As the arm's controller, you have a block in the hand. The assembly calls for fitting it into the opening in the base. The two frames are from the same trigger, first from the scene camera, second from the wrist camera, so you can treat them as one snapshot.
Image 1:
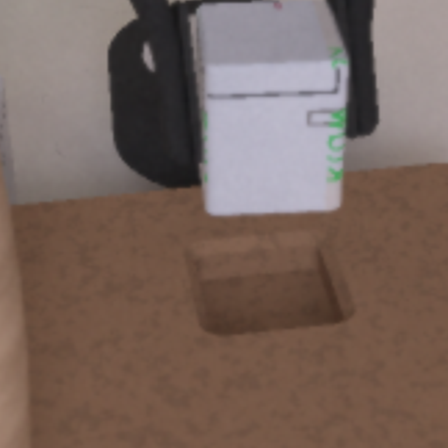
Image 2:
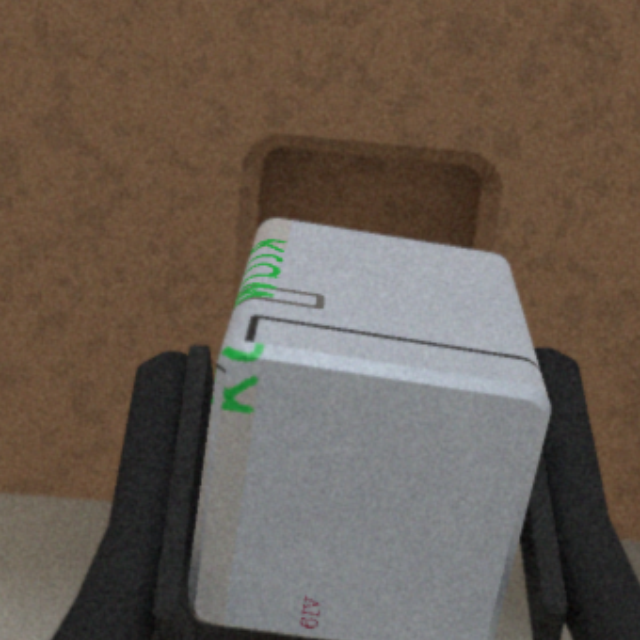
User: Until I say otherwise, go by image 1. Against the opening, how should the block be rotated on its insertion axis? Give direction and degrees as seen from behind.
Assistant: Anticlockwise 4°
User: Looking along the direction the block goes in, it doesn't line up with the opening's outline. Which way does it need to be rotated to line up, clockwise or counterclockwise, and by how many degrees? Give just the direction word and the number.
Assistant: counterclockwise 4
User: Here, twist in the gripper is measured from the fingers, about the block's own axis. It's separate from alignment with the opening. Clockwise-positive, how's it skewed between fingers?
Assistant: +10°
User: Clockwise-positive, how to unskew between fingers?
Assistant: -10°
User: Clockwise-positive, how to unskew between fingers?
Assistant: -10°
